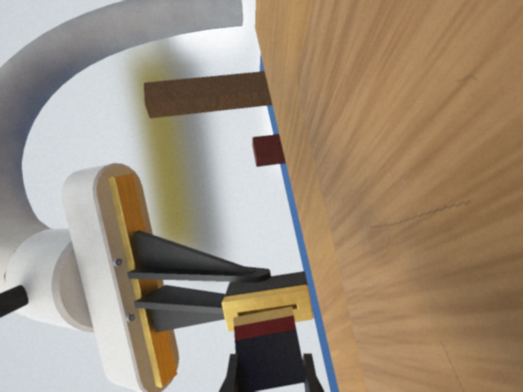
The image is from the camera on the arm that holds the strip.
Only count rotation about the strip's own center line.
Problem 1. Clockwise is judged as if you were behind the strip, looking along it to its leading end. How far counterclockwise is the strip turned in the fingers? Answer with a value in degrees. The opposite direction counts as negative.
8
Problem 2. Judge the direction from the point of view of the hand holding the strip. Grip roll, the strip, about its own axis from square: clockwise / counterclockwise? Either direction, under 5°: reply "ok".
counterclockwise
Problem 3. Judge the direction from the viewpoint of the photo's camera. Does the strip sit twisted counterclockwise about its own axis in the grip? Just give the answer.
yes
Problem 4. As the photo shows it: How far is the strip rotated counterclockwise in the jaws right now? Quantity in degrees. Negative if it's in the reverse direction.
8
